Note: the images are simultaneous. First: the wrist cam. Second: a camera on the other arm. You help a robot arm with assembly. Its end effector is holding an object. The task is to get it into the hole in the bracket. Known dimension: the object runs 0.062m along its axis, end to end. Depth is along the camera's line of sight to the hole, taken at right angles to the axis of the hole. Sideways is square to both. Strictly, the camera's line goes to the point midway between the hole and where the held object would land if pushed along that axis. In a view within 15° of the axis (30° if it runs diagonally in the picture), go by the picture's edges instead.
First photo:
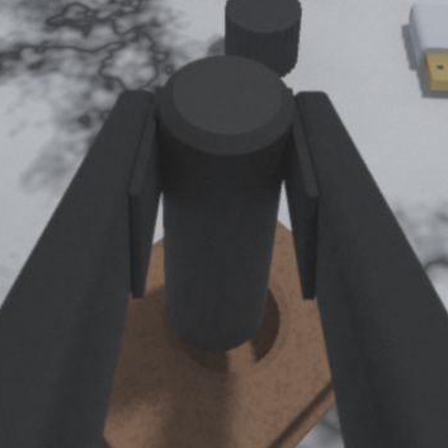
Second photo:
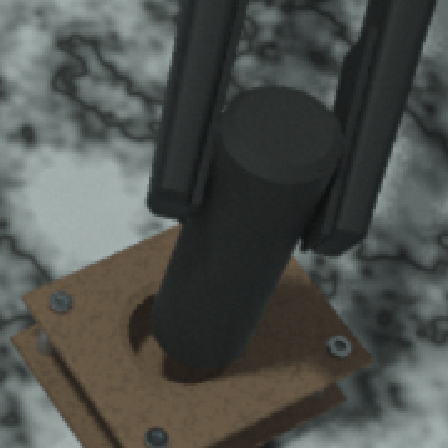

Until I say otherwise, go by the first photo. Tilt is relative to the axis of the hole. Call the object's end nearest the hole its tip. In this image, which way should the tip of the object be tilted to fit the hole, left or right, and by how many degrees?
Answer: Right, 2 degrees
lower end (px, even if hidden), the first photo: [214, 306]
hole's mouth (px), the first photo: [226, 314]
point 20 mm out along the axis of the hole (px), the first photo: [226, 260]
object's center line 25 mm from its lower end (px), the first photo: [218, 236]
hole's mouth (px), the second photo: [183, 333]
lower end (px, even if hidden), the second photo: [198, 330]
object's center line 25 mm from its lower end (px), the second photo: [228, 258]
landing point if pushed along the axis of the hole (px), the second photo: [194, 337]
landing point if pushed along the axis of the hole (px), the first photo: [214, 313]
